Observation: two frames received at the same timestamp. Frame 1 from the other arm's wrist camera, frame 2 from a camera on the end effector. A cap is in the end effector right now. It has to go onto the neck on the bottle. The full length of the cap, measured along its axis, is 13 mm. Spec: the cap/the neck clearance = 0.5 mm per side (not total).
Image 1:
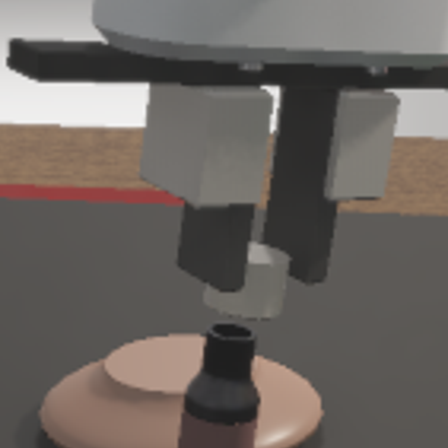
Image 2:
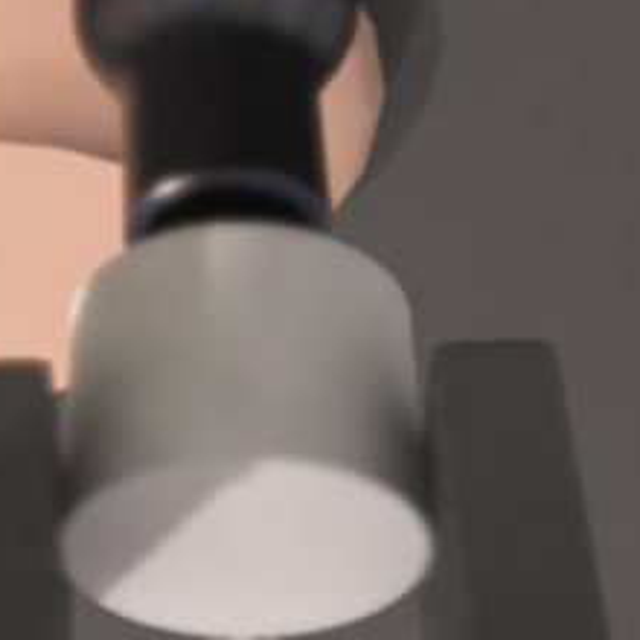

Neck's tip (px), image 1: (231, 331)
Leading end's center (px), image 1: (242, 306)
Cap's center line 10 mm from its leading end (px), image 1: (249, 264)
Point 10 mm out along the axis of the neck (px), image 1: (237, 290)
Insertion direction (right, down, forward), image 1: [-0.14, 0.95, 0.29]
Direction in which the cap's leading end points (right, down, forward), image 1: [-0.16, 0.95, 0.26]
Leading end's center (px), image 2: (239, 318)
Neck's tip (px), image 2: (228, 238)
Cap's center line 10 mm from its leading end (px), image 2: (242, 496)
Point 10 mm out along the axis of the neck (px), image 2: (237, 397)
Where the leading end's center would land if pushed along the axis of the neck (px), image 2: (232, 207)
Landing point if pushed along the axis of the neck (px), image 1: (238, 335)
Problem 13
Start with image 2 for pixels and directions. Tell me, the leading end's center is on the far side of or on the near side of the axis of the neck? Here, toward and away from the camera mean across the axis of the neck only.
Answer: Near side
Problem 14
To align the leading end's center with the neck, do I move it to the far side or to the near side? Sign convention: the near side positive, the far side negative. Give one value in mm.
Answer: -2.9
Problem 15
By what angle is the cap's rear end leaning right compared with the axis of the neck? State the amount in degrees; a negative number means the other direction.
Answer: -2
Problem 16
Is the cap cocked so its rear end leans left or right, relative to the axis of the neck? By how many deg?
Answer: Left, 2 degrees
